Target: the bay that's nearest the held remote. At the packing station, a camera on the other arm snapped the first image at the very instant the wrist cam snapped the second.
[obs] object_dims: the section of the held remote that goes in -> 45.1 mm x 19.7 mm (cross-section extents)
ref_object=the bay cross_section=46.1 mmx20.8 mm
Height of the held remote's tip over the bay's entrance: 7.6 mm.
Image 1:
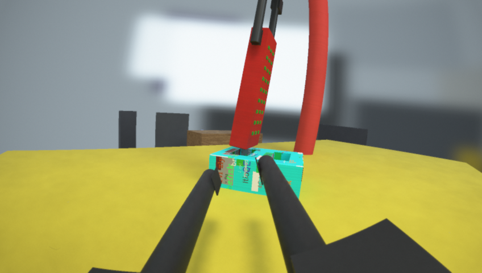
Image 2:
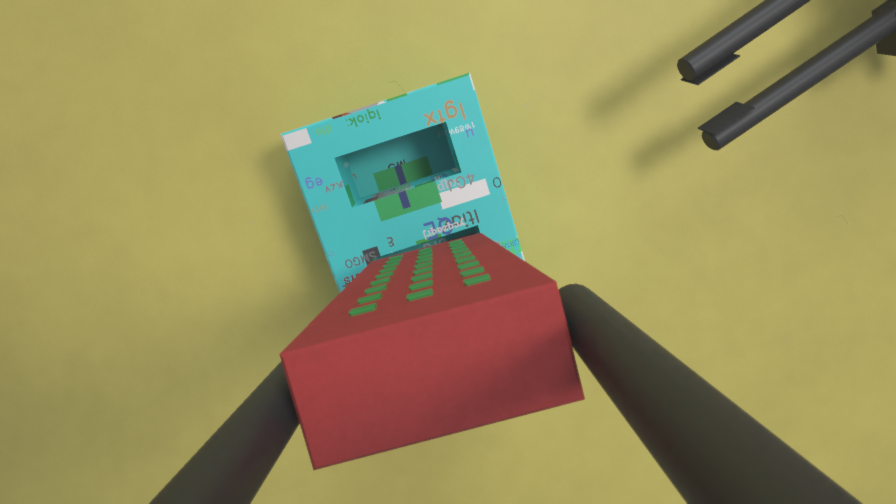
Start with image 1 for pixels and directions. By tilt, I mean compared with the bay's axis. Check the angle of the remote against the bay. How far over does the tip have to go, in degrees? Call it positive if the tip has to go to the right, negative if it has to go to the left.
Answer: +7°
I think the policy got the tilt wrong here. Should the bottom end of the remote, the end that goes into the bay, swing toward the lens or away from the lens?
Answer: toward
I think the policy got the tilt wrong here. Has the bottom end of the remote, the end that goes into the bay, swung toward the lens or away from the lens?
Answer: away
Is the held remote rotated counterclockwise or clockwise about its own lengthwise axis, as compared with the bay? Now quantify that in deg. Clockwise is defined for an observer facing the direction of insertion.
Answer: 3° clockwise
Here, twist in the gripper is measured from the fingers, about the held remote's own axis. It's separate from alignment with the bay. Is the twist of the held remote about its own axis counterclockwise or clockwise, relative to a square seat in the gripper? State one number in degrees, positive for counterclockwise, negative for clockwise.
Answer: 0
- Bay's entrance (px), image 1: (244, 151)
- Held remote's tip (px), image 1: (244, 145)
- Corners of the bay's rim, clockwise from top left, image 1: (228, 153), (241, 148), (257, 149), (247, 156)
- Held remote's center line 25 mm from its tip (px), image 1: (248, 124)
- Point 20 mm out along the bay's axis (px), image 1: (245, 134)
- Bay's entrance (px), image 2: (431, 265)
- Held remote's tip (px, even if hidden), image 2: (432, 270)
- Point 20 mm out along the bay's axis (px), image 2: (433, 278)
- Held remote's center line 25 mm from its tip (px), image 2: (432, 279)
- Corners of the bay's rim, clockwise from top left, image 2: (370, 259), (477, 225), (492, 271), (386, 305)
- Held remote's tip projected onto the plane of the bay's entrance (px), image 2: (432, 266)
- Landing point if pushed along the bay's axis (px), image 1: (244, 151)
